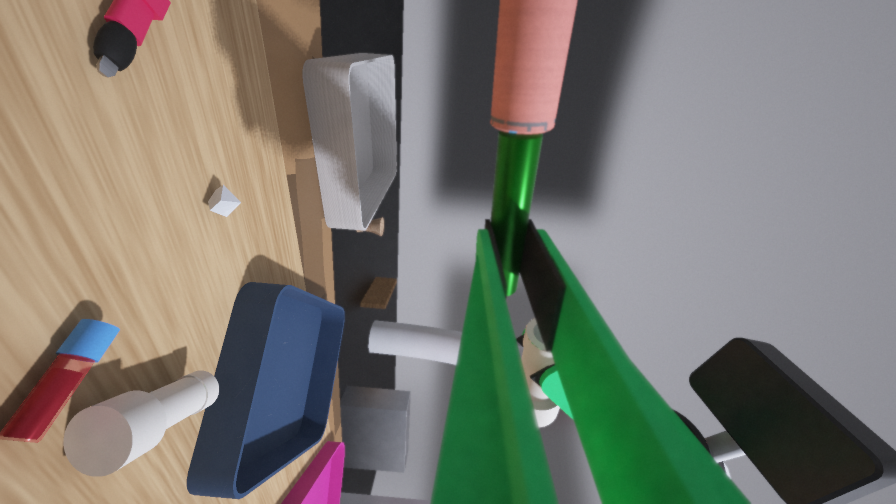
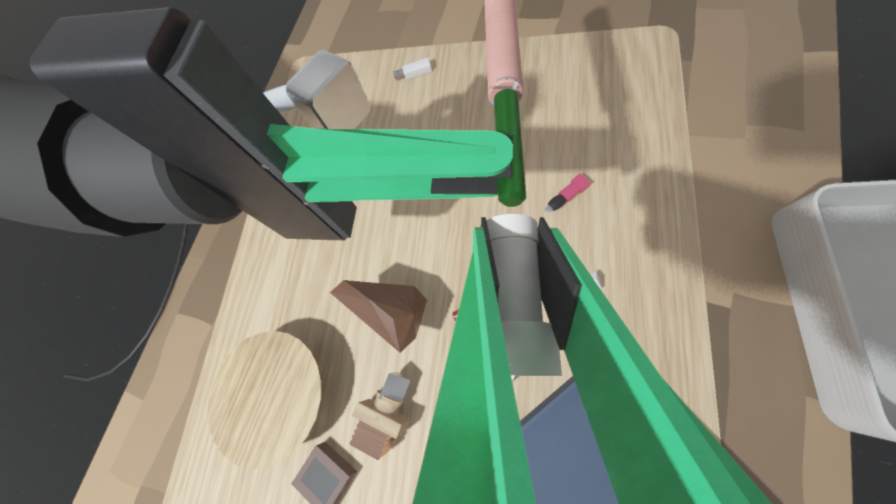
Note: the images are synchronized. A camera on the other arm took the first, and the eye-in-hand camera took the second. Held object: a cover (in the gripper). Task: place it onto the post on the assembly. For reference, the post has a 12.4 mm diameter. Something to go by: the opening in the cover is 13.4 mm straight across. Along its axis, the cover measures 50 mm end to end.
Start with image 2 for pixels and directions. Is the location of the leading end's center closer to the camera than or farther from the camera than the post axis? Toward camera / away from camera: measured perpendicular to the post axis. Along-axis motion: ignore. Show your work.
Image 2: leading end at [508, 225], post at [512, 202]
Image 1: leading end at [549, 333], post at [500, 289]
Let g be the gap along the axis, d the offset away from image 2's camera, and s the offset to the right in image 2
s ≈ -2.0 mm
In image 2 it looks 7.9 mm out along the axis: 0.88 g + 0.47 d = 7.9
In image 1 it looks 22.3 mm across the axis (right is positive): -0.99 d - 0.14 s = 22.3
Solving: g = 20.9 mm, d = -22.2 mm
Final answer: closer
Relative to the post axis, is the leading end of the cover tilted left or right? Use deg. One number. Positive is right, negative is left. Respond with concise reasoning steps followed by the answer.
Leading end at [508, 225]
30 mm back along its center line: [513, 310]
If it were straight, that would be at [513, 310]
The difference has a component of 0.0 px left
At about 3.15 px/mm, that's 0.0 / 3.15 = 0.0 mm
Its tail end leans asin(0.0 / 30) = 0° that way
Final answer: 0
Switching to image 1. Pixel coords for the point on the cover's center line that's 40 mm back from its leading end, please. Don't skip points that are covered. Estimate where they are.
[534, 389]
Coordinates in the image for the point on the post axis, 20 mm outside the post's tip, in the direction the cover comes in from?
[495, 325]
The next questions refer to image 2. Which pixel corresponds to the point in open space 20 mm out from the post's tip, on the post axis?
[515, 245]
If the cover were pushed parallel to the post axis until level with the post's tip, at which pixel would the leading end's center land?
[506, 175]
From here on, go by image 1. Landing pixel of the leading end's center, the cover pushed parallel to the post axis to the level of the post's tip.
[560, 295]
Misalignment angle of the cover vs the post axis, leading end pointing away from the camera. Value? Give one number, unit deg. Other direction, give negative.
0
